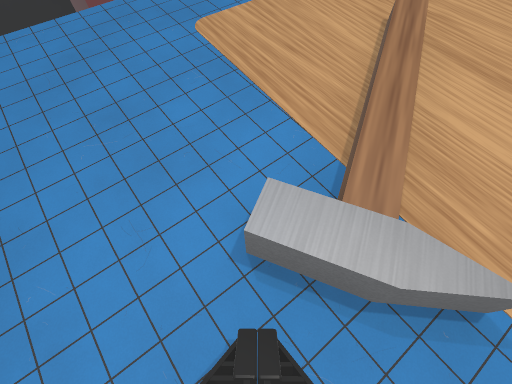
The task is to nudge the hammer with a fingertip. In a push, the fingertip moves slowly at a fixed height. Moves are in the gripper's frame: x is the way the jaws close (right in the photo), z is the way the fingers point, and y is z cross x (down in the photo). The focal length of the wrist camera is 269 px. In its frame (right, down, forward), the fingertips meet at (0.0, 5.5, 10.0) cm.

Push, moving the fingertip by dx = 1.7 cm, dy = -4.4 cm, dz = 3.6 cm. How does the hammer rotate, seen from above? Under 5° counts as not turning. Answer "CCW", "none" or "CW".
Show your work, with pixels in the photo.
The push goes from (257, 339) to (292, 206).
In the photo, it goes mostly up.
The center of mass is at (355, 221).
The push's line passes left of the center of mass.
Pushing up, left of the center of mass, turns it clockwise.
Answer: CW

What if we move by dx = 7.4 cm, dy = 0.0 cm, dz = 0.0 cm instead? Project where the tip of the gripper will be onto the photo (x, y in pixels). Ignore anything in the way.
(455, 341)

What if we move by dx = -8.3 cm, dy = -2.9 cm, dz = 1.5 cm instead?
(57, 249)

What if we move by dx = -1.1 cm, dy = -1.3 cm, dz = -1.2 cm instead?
(222, 329)

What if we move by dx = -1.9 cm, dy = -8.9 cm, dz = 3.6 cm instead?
(216, 110)

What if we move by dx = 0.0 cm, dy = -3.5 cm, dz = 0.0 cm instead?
(257, 249)
